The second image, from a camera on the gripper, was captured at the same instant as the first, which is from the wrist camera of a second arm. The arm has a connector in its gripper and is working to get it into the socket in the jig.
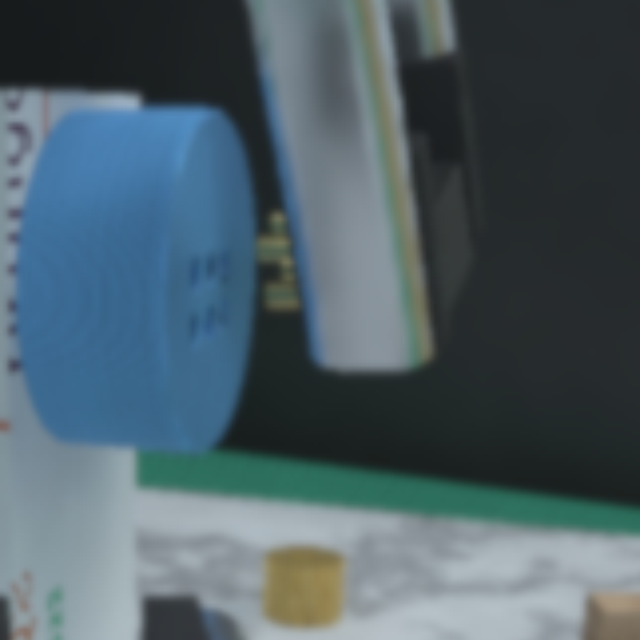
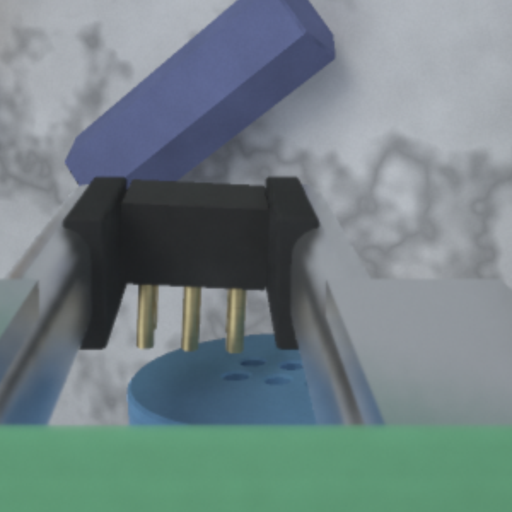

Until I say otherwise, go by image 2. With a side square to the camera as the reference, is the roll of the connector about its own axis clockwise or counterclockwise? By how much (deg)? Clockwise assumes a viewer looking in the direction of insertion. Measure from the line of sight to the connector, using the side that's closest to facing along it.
clockwise, 1 deg

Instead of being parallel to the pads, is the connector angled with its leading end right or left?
left

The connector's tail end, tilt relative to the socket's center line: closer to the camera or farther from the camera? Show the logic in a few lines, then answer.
If it were straight, the connector would be seen about 74° from end-on
It's seen about 67° from end-on
Its tail end leans 74 - 67 = 7° closer to the camera, so its leading end points farther from the camera
=> closer

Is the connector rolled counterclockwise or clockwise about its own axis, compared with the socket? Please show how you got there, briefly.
Across its leading end, its midline runs from (140, 336) to (240, 340)
Matched to the socket, that would run from (146, 328) to (236, 349)
So it's rolled about 24° counterclockwise
=> counterclockwise

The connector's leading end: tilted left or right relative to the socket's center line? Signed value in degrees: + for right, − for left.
-6

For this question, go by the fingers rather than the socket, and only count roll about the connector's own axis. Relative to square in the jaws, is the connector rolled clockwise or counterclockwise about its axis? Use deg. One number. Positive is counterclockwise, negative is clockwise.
0
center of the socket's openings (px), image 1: (210, 295)
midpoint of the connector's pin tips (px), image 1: (280, 248)
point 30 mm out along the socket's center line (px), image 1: (412, 307)
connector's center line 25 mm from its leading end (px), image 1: (434, 247)
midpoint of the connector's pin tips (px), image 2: (190, 338)
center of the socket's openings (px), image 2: (285, 371)
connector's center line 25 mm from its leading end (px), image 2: (196, 205)
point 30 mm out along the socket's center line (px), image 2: (276, 208)
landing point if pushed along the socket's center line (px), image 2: (192, 375)
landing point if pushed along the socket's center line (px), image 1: (237, 246)

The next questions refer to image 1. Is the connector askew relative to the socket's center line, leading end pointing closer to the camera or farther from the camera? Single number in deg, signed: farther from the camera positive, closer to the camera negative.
9
